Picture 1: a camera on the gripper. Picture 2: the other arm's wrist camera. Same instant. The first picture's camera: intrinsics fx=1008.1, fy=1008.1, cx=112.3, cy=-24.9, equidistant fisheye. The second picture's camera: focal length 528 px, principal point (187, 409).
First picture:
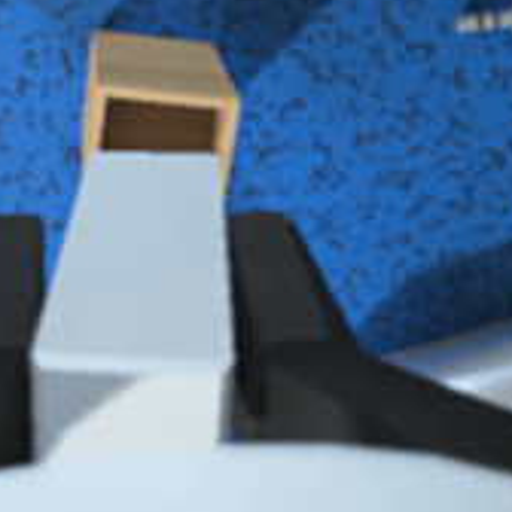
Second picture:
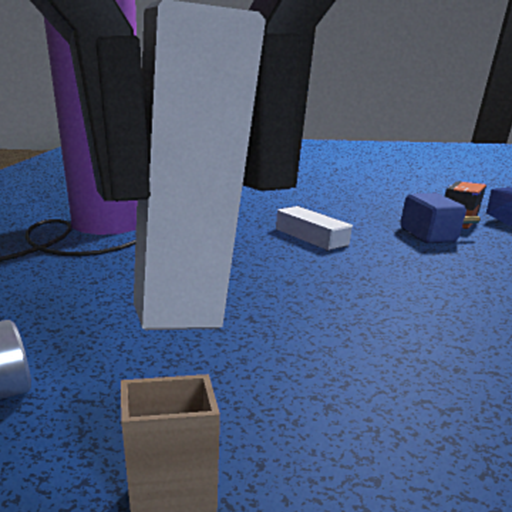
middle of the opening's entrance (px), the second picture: (167, 396)
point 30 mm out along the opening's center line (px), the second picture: (163, 280)
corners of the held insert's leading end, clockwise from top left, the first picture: (98, 155), (210, 158), (208, 231), (98, 228)
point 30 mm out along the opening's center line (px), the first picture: (177, 222)
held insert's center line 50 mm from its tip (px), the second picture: (199, 53)
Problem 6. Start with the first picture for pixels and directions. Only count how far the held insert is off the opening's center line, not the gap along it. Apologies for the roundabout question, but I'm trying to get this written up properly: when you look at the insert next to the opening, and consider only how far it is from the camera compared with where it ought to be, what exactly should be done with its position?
Move it farther from the camera
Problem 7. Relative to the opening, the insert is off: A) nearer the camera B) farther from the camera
A
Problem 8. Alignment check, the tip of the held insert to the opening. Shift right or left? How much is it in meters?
right, 0.0024 m
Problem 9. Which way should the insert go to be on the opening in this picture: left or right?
right
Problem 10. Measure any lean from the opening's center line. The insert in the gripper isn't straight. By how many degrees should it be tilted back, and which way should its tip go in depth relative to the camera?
2°, tip toward the camera
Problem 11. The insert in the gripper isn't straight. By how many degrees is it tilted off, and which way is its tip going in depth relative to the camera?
2°, tip away from the camera
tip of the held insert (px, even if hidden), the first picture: (153, 194)
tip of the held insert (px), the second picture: (176, 318)
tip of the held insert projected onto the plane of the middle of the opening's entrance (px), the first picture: (145, 144)
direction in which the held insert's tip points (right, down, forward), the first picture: [0.07, -0.17, 0.98]
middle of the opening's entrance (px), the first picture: (160, 147)
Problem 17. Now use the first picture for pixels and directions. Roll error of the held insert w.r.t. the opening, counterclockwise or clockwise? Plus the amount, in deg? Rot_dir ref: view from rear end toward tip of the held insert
counterclockwise, 7 deg
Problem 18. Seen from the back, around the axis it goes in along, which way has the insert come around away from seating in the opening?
Counterclockwise
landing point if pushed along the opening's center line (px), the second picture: (178, 396)
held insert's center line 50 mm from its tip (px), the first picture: (134, 386)
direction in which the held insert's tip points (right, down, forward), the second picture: [-0.09, 0.83, 0.56]
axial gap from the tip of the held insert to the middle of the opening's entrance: 0.0209 m
